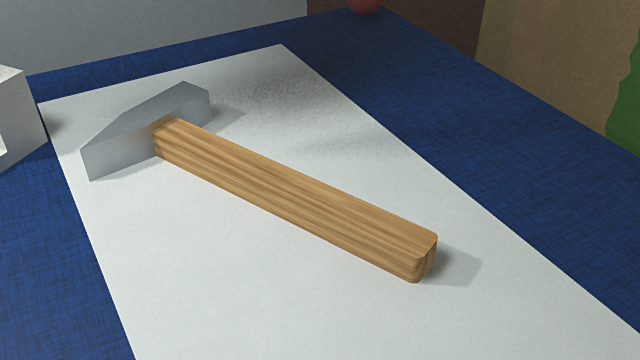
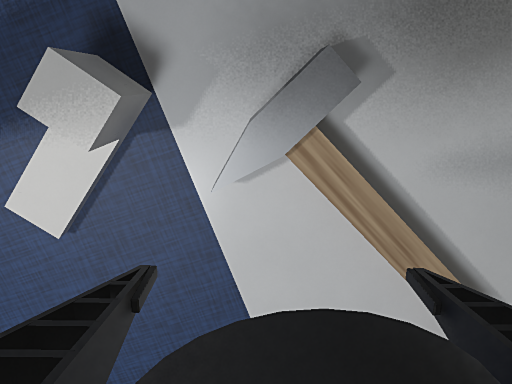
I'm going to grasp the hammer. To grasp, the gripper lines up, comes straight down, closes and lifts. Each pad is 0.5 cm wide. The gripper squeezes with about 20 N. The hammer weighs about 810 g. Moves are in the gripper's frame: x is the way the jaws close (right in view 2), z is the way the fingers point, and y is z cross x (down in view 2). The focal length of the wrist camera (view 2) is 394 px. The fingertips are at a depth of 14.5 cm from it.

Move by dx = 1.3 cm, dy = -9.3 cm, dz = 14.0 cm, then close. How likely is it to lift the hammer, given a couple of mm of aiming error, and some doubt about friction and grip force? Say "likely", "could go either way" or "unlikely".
unlikely

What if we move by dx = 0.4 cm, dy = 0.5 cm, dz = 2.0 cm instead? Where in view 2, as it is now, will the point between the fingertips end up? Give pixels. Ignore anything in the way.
[287, 260]

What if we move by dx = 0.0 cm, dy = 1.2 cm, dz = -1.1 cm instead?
[282, 318]
